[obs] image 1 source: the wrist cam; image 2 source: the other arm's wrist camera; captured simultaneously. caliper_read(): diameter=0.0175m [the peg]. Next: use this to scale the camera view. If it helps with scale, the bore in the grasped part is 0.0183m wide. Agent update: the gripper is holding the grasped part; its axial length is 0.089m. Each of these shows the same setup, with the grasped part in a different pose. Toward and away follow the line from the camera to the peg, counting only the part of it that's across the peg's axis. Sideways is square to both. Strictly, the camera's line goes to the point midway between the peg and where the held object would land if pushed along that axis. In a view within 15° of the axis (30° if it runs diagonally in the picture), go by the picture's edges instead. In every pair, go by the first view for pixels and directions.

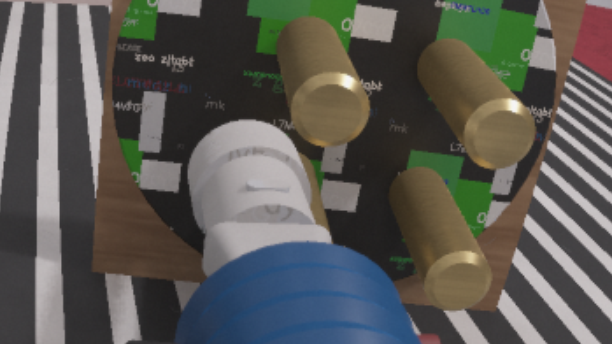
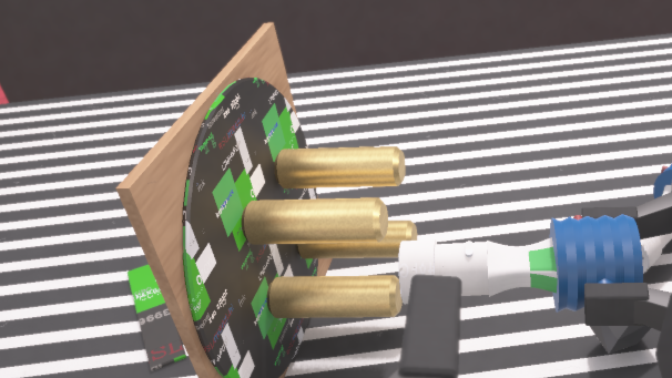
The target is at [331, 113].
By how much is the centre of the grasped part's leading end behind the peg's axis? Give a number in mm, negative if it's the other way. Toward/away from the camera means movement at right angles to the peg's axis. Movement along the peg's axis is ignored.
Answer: 5.5
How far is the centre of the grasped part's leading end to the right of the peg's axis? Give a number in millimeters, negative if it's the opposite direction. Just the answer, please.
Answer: -20.8
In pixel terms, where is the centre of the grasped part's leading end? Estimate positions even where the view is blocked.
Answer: [244, 171]
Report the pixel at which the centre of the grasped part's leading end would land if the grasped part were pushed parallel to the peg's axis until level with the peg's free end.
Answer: [242, 154]

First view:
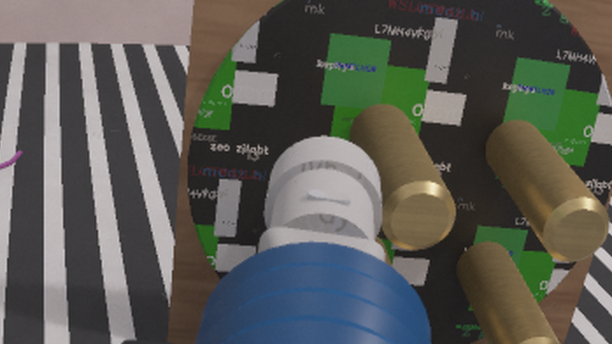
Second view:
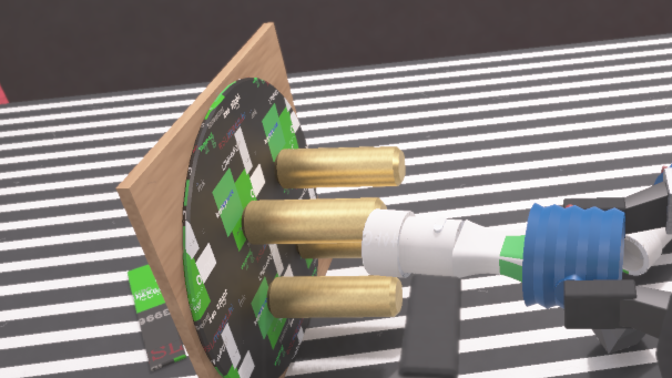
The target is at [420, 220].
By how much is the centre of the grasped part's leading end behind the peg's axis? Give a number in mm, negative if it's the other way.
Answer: -16.9
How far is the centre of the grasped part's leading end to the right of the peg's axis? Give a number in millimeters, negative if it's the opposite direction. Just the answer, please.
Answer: -17.2
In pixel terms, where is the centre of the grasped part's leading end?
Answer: [324, 187]
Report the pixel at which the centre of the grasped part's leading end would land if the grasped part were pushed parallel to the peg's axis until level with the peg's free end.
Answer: [323, 183]

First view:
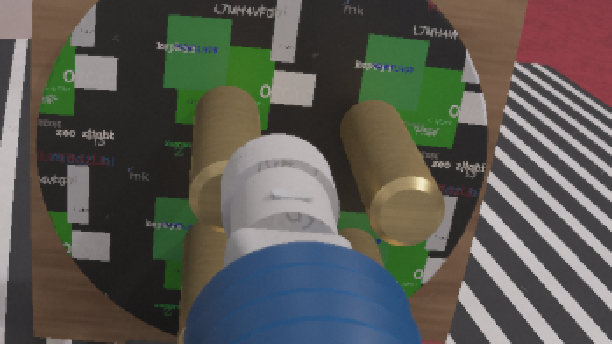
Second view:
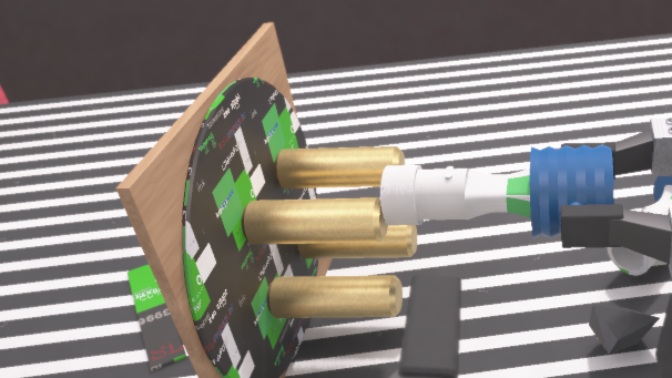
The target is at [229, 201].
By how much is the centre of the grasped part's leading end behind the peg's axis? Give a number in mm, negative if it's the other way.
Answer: -3.0
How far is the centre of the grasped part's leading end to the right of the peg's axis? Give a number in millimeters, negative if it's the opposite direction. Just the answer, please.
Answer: 10.4
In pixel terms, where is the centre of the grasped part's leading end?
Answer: [276, 185]
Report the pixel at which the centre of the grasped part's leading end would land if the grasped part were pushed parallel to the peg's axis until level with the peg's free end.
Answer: [276, 184]
